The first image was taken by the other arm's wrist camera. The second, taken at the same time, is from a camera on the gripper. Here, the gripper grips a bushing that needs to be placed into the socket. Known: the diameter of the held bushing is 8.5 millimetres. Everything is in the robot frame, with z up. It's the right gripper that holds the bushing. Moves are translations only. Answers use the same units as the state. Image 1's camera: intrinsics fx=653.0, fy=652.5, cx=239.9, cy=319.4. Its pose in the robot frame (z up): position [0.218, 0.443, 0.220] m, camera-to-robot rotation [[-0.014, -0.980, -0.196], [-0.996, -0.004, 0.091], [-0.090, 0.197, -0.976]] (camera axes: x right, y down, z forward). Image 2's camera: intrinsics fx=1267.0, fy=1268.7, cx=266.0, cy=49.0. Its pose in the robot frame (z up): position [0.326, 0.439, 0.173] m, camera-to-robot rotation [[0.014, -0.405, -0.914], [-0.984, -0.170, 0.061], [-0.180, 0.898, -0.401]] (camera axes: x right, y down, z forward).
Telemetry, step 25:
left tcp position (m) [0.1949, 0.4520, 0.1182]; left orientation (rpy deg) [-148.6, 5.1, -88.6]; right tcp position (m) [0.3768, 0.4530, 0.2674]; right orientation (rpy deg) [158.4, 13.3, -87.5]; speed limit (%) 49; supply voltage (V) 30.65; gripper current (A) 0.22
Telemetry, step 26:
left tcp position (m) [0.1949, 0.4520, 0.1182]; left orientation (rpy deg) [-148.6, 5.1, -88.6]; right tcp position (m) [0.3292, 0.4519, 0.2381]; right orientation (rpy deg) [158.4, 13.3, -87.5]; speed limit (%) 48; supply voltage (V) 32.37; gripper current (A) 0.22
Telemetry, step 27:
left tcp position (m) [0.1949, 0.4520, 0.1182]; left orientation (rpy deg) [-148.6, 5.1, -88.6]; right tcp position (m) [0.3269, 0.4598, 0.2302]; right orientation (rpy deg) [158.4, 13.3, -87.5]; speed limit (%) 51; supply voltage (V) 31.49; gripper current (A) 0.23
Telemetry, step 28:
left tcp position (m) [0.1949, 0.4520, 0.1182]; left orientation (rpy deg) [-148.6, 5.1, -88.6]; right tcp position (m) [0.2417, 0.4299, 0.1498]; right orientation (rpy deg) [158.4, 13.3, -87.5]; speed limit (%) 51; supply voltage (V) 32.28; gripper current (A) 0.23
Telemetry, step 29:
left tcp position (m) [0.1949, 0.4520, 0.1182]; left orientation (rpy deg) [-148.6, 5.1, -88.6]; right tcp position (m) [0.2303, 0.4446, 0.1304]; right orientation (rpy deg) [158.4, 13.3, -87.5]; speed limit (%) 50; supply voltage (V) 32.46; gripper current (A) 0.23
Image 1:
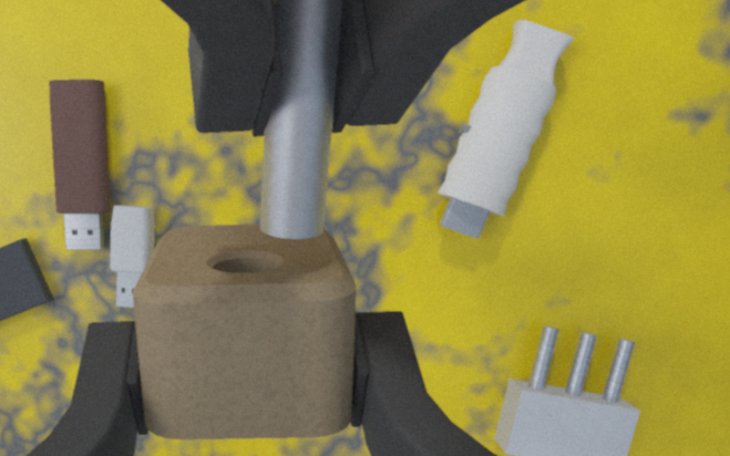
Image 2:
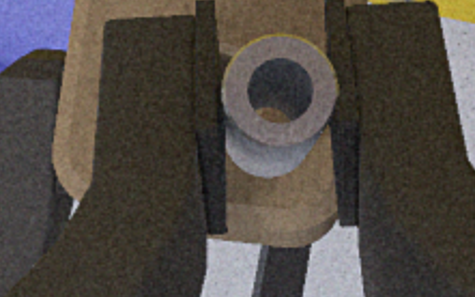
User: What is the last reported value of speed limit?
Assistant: 50%

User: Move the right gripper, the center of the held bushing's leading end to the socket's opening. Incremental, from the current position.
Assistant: [-0.0048, 0.0067, -0.0046]

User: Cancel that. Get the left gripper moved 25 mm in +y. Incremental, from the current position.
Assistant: [0.0000, 0.0250, 0.0000]
